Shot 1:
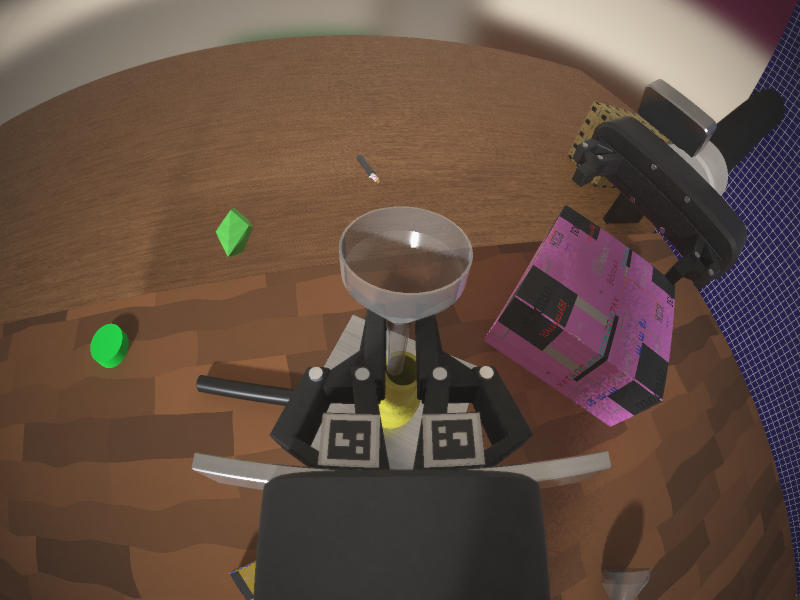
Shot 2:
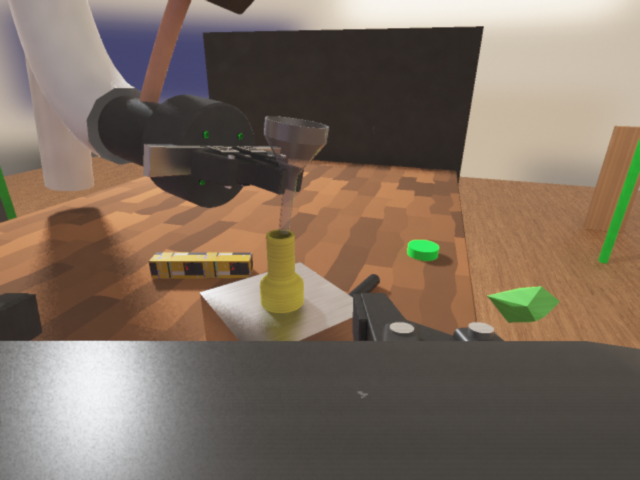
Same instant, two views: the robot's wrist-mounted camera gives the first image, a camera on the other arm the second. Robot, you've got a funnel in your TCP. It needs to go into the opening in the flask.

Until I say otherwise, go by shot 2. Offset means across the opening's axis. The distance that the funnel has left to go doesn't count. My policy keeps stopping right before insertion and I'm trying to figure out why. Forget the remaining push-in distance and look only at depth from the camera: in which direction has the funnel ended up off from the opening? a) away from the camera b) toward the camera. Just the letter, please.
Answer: a
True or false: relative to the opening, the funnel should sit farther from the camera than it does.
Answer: False
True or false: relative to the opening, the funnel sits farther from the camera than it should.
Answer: True
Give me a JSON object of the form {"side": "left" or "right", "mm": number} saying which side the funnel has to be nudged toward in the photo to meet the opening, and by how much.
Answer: {"side": "left", "mm": 2}
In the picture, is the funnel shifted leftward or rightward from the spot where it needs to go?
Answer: It's shifted rightward.
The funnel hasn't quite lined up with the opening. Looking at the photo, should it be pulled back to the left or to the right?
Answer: It should be pulled back to the left.
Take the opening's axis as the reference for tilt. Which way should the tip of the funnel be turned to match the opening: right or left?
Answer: Right
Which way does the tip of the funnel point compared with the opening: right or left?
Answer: Left
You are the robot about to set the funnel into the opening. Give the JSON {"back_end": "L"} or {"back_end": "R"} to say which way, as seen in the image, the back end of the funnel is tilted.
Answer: {"back_end": "R"}
